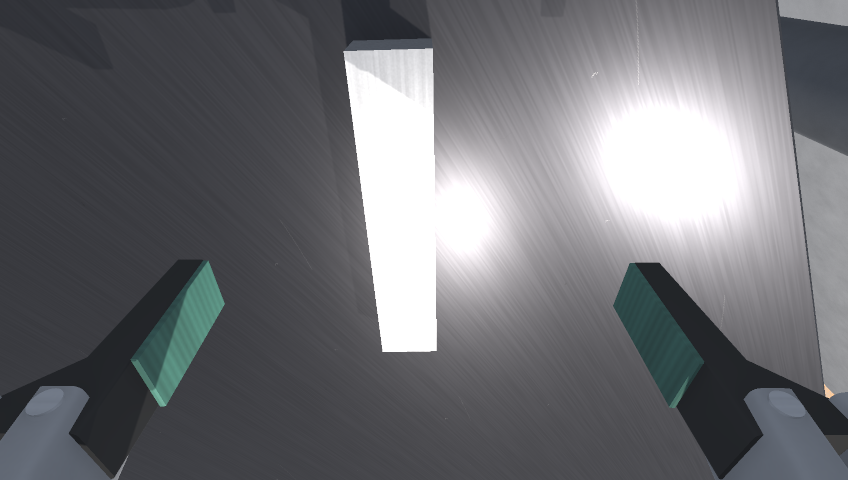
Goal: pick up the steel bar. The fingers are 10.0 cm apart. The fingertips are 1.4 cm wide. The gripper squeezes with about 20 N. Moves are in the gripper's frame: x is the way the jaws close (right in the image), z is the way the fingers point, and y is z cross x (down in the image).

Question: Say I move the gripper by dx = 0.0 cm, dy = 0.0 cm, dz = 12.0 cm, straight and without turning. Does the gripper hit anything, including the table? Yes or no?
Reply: Yes
